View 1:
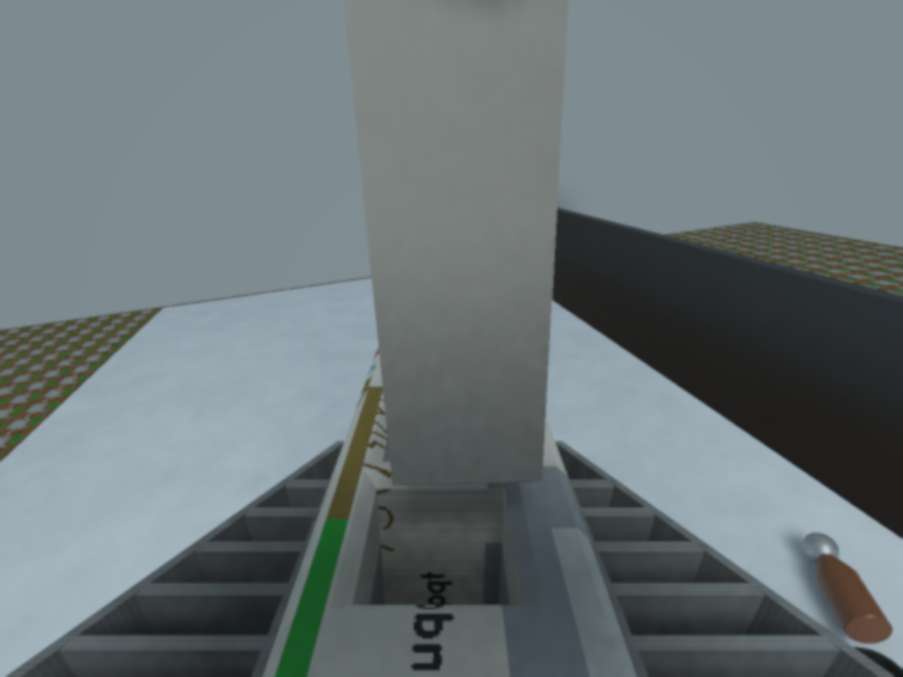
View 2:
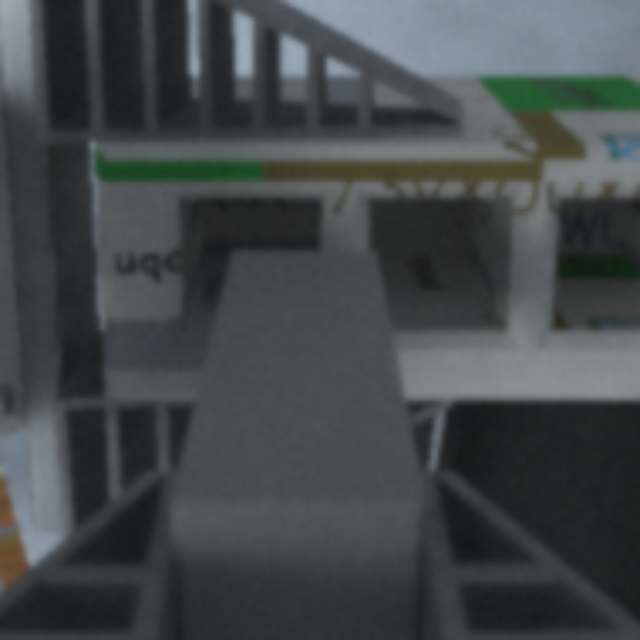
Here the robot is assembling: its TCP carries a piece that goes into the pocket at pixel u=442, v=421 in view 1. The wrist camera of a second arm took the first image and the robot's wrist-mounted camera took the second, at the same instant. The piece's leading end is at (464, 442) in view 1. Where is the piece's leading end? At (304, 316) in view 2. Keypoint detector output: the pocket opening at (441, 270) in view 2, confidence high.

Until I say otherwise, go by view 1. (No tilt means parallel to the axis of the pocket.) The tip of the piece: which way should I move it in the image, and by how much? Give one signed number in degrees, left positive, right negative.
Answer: 2°
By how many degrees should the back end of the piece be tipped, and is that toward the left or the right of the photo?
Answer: 2°, toward the right.
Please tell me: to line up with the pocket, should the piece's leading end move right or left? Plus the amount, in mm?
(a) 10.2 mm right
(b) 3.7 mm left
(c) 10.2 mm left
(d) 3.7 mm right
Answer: b
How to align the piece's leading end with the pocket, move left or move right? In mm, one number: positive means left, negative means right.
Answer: 3.7
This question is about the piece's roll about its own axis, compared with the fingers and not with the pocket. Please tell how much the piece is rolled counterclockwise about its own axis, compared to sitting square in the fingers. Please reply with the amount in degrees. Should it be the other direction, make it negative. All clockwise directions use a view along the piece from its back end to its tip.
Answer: 0
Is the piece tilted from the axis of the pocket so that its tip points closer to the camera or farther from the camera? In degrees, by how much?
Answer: 0°
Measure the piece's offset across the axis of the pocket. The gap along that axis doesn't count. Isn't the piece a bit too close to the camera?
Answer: Yes
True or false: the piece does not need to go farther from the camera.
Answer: False
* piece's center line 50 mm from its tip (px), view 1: (455, 33)
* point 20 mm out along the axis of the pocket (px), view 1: (441, 321)
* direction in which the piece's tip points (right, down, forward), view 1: [0.03, 0.92, 0.39]
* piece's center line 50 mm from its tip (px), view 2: (300, 502)
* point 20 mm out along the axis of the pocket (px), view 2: (460, 323)
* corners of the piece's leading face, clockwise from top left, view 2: (238, 254), (370, 254), (368, 378), (239, 377)
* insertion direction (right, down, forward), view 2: [0.00, -0.26, 0.96]
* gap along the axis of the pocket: 8.6 mm
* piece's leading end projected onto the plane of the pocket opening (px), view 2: (304, 294)
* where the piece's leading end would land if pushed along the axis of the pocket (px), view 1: (464, 490)
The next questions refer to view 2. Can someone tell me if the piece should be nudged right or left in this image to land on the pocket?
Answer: It should be nudged right.
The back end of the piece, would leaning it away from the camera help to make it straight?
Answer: Yes
